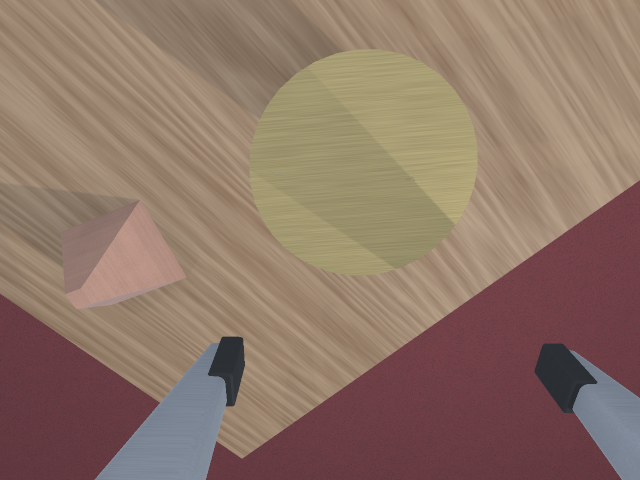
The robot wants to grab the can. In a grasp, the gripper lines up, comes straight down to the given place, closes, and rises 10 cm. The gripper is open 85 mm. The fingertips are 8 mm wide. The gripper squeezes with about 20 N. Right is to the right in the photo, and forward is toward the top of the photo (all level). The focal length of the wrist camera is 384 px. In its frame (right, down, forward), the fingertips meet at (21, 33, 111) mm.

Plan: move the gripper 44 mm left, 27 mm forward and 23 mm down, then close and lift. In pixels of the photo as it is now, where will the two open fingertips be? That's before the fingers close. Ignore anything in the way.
(110, 234) and (380, 240)

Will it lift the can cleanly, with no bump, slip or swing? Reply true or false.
false

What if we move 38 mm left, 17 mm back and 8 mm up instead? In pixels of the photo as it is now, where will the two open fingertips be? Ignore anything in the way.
(113, 416) and (408, 422)

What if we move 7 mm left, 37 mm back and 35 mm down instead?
(249, 368) and (456, 372)

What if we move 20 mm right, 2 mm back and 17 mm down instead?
(314, 322) and (570, 328)

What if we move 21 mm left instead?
(172, 351) and (465, 357)

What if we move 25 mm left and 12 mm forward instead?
(150, 317) and (457, 324)
